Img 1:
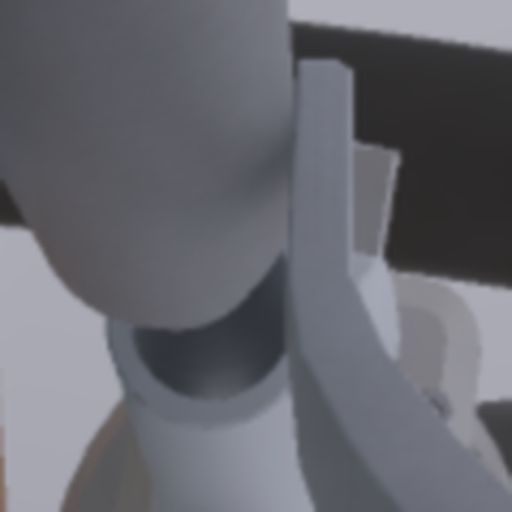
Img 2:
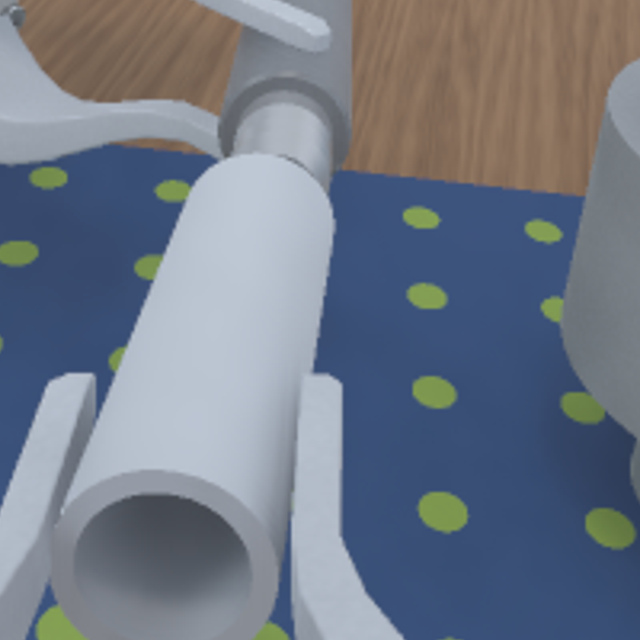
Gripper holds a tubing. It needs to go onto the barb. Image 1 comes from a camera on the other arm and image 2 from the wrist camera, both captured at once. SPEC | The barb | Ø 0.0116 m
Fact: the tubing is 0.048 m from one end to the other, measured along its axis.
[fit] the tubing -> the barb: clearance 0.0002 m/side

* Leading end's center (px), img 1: (213, 306)
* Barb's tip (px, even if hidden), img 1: (186, 247)
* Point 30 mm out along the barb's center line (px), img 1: (214, 344)
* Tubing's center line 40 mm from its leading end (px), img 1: (236, 444)
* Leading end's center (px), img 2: (259, 222)
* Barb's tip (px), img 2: (277, 193)
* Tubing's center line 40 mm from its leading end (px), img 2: (185, 487)
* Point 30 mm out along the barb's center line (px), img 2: (258, 351)
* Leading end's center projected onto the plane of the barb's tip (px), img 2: (265, 180)
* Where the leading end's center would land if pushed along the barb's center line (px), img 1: (204, 272)

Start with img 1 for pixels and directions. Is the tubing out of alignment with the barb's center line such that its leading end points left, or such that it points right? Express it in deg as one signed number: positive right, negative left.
+0.6

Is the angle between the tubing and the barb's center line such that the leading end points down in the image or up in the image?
Up

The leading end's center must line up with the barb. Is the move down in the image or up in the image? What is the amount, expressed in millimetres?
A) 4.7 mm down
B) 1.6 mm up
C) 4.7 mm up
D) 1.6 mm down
B

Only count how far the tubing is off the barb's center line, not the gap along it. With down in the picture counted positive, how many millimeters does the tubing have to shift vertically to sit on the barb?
-1.6 mm

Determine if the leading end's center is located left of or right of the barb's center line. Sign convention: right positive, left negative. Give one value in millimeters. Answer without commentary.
+1.3
